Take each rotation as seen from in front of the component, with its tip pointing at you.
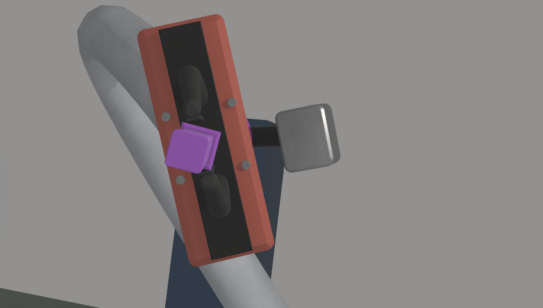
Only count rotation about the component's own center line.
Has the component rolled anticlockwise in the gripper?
no
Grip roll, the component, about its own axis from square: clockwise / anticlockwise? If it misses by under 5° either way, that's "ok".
clockwise
